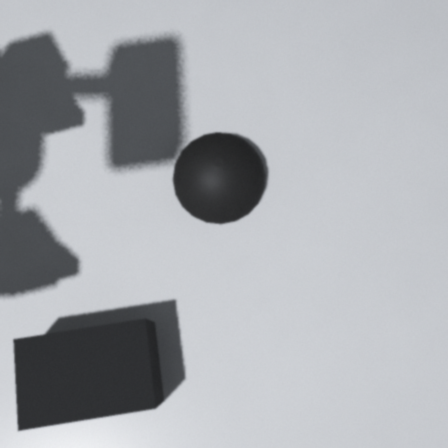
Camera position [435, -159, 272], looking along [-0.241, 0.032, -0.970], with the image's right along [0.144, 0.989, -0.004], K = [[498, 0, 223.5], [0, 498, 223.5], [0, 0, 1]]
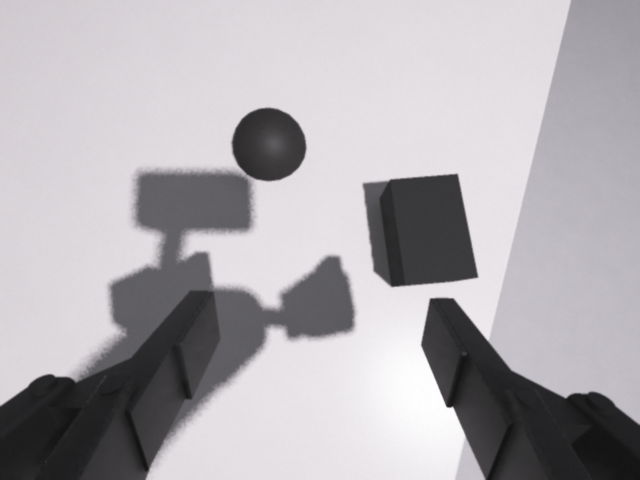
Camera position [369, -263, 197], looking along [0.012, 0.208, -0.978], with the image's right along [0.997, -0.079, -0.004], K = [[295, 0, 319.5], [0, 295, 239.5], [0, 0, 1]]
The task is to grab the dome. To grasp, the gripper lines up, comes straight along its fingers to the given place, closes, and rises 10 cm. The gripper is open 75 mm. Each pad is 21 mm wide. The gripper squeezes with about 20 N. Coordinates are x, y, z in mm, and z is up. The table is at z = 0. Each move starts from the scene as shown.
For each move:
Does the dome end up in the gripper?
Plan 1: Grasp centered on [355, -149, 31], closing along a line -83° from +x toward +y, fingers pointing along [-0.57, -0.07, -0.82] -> No
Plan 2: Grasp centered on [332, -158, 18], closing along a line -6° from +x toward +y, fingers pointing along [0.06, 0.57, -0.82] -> No
